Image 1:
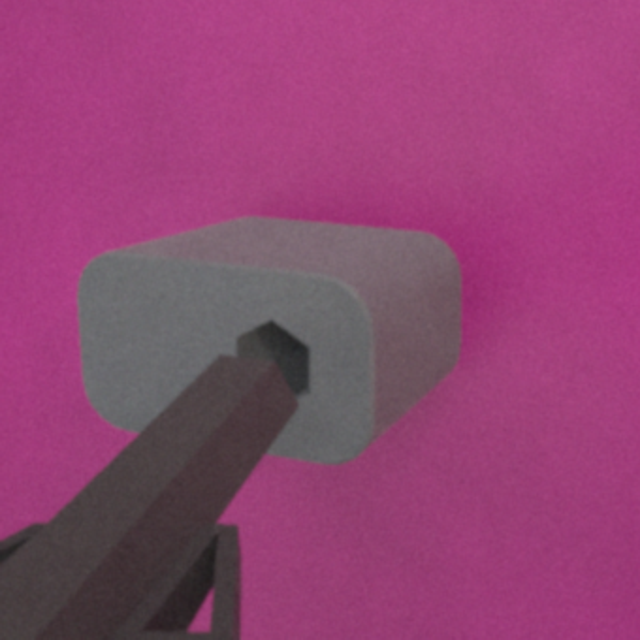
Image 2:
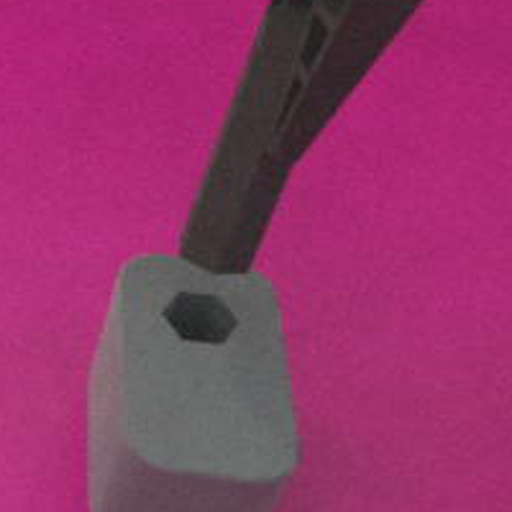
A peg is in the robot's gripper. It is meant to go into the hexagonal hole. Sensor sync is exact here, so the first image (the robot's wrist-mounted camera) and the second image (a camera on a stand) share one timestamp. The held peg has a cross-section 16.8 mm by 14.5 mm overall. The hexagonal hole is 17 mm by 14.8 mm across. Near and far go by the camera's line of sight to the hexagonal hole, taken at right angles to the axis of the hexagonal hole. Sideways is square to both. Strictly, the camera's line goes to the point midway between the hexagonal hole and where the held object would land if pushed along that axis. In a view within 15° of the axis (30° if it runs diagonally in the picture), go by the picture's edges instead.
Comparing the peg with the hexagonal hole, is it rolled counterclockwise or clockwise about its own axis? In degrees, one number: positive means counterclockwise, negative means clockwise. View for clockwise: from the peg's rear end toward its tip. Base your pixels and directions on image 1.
23.4
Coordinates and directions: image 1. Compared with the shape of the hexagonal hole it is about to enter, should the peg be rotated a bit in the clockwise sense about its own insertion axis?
Yes
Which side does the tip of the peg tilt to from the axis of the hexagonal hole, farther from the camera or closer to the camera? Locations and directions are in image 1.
farther
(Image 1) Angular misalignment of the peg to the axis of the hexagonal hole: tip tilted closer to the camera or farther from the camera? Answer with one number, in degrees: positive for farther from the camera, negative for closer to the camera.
8.6
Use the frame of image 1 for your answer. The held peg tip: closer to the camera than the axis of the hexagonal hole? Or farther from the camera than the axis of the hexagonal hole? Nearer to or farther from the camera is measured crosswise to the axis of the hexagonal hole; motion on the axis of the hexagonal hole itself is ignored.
closer
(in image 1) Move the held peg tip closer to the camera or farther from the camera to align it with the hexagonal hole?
farther
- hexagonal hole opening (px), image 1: (272,365)
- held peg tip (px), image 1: (246,399)
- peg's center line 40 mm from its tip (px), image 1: (79,595)
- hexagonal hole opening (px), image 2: (200,317)
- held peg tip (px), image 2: (212,255)
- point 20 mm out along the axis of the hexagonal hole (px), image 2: (224,253)
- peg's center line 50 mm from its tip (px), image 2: (300,33)
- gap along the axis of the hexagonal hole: 13.9 mm
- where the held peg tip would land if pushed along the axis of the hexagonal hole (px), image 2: (196,299)
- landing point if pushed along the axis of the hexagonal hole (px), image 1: (300,366)
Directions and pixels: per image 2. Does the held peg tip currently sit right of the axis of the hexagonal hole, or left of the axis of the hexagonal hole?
left
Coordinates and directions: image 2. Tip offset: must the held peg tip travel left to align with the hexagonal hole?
no
